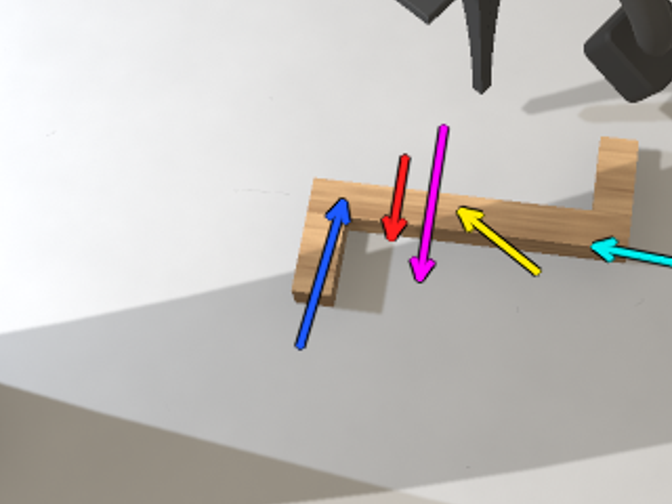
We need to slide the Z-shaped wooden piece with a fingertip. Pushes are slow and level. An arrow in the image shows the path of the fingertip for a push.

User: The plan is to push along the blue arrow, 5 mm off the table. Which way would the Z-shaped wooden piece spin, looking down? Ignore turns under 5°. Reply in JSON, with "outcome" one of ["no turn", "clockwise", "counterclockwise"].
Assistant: {"outcome": "clockwise"}
